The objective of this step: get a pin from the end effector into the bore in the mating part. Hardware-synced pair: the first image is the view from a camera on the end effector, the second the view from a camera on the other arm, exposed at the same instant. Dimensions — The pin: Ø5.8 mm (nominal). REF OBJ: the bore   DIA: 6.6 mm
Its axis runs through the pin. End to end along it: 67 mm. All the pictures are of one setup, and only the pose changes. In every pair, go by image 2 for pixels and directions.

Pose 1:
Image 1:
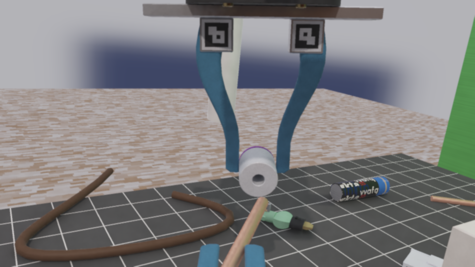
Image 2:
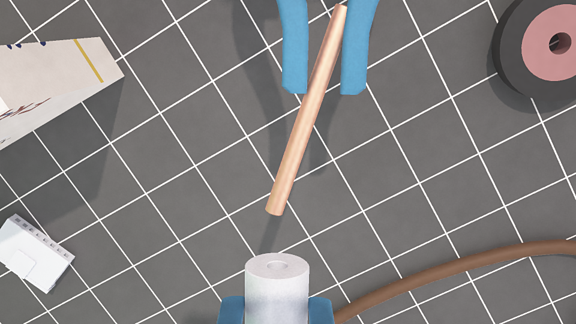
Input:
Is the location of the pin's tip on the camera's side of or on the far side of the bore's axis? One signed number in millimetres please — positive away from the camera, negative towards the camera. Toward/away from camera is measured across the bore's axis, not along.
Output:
3
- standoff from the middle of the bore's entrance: 17 mm

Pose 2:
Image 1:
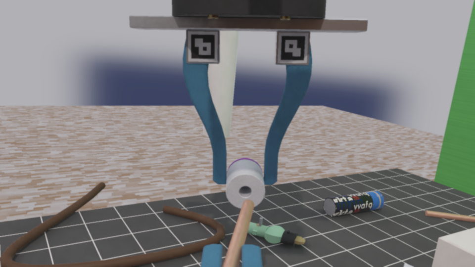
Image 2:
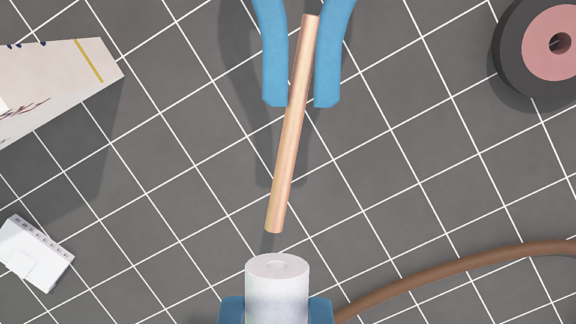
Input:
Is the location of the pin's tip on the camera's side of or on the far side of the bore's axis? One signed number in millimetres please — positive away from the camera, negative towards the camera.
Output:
1
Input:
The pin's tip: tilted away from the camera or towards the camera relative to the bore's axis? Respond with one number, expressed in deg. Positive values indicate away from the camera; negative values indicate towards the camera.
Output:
1
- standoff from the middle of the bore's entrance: 12 mm

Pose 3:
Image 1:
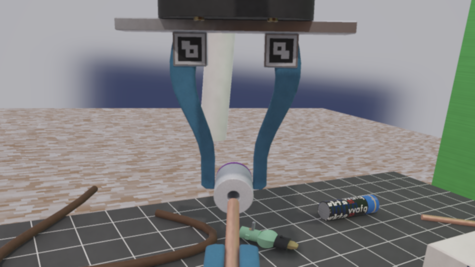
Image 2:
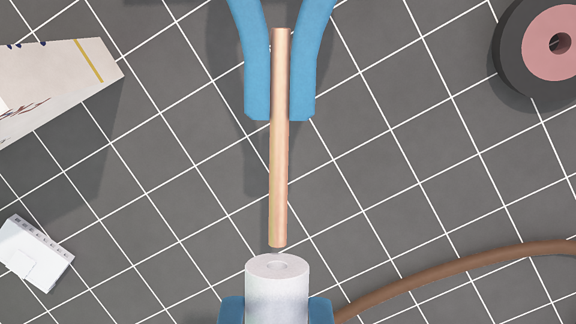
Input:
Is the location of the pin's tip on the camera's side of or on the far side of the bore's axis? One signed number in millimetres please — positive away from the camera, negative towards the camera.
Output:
0
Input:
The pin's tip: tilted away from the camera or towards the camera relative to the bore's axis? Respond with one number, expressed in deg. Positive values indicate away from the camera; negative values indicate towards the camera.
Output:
0
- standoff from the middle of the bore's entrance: 7 mm

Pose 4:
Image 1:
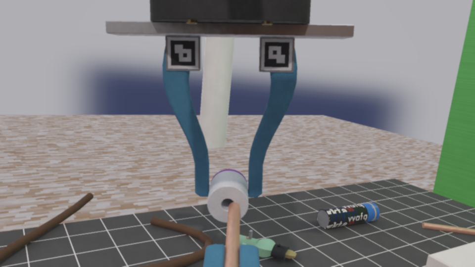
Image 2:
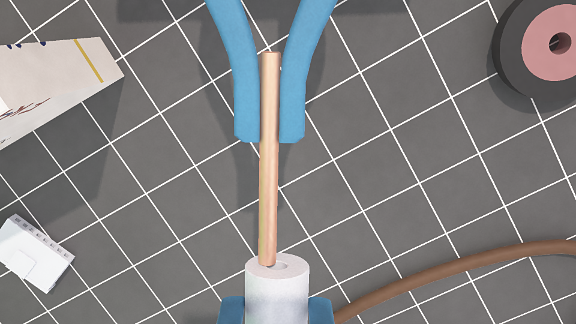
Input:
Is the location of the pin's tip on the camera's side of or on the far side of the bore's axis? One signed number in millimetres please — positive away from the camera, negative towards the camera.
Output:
1
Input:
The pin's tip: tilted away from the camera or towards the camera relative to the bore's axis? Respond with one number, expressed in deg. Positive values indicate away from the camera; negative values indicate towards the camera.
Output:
2
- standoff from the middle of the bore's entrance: 0 mm

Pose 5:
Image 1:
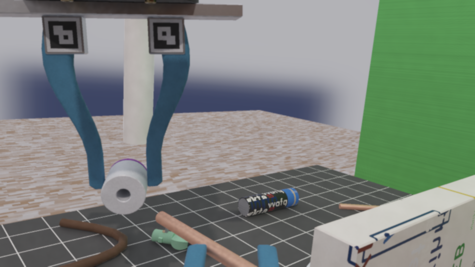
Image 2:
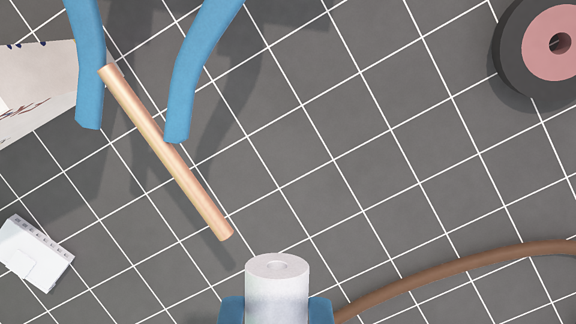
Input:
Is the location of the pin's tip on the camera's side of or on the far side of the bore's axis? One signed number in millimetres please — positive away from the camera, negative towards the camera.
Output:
11
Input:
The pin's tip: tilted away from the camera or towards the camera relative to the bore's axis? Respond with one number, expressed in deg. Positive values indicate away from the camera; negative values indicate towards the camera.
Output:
1
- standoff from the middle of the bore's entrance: 6 mm

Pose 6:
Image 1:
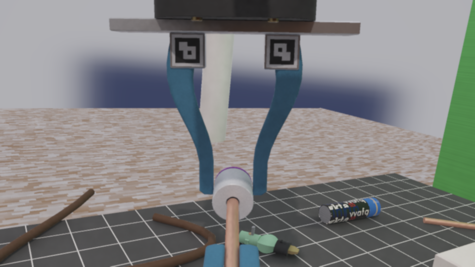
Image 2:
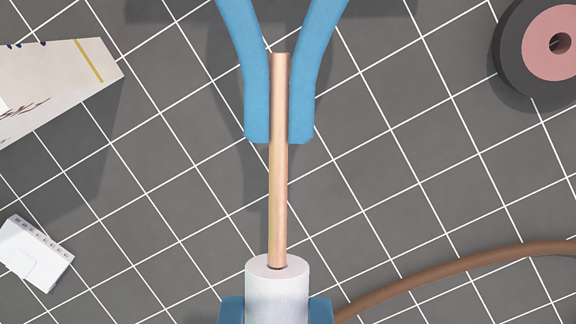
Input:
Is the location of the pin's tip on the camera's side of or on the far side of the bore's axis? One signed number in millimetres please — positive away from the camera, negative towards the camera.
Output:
0
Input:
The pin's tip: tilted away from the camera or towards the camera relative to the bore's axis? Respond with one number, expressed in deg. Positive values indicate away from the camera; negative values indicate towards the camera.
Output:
0
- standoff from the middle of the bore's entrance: 0 mm
